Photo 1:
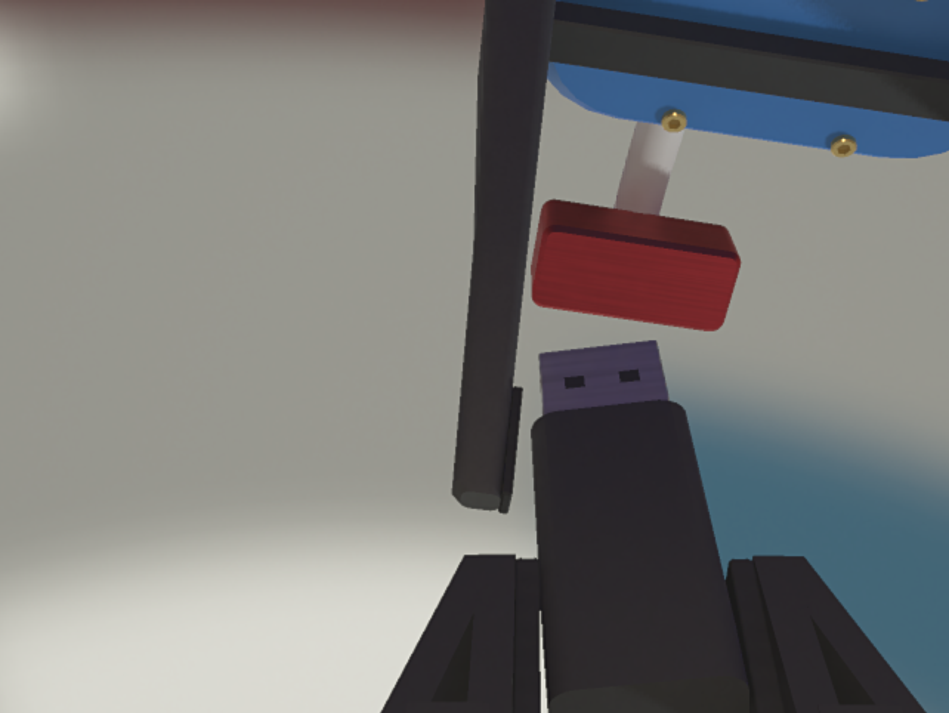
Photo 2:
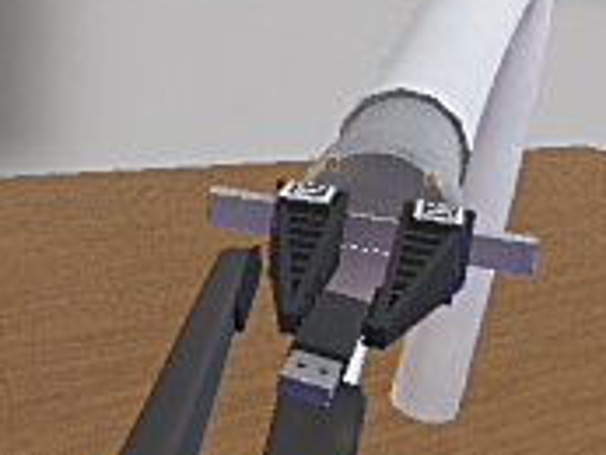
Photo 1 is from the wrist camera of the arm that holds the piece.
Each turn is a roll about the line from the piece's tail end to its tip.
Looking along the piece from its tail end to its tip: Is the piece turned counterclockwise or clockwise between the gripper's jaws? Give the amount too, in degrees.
7 degrees counterclockwise
